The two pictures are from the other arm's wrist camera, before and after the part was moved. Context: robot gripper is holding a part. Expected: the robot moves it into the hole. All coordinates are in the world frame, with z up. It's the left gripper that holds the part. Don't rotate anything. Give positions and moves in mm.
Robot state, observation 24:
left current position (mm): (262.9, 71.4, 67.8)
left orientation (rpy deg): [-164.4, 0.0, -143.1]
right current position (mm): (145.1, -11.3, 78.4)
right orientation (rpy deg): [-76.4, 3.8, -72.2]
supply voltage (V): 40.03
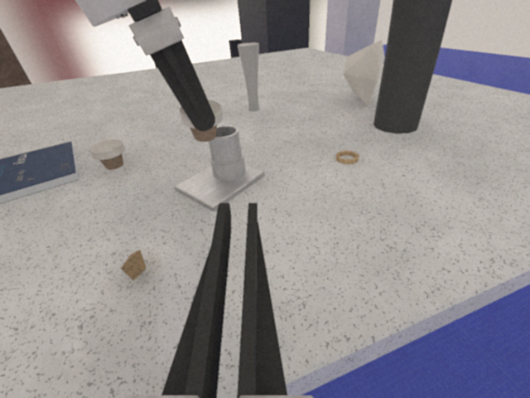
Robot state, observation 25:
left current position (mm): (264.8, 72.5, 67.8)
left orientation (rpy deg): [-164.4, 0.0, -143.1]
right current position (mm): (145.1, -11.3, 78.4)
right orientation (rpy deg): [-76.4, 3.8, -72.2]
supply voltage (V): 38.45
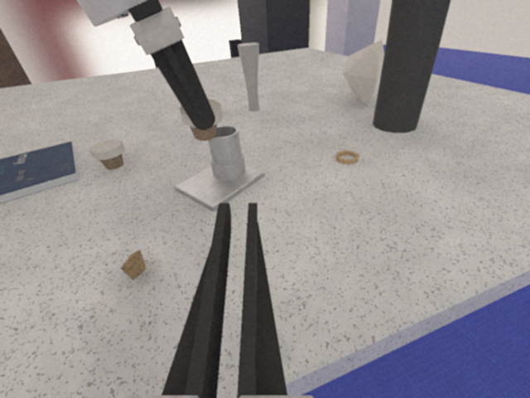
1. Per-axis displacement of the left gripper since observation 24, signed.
(1.9, 1.1, 0.0)
